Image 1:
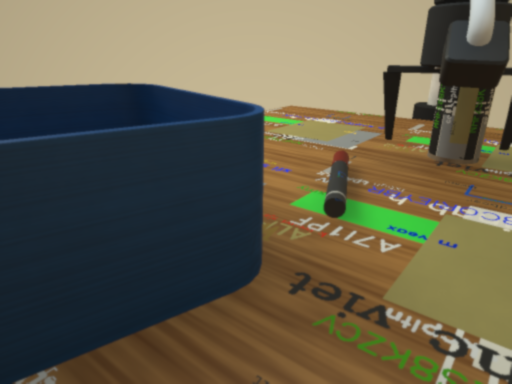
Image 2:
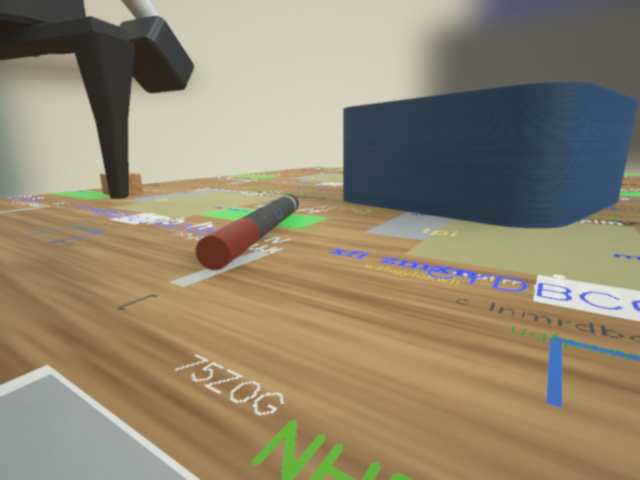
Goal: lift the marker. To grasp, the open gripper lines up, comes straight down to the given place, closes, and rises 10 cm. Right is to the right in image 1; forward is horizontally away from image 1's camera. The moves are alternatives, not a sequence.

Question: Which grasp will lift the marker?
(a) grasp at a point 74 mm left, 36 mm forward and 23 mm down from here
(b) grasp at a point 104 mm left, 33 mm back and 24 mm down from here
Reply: (b)

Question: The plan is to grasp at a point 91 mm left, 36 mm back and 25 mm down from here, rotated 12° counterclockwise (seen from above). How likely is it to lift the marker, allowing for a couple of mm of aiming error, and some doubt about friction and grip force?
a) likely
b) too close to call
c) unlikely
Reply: a
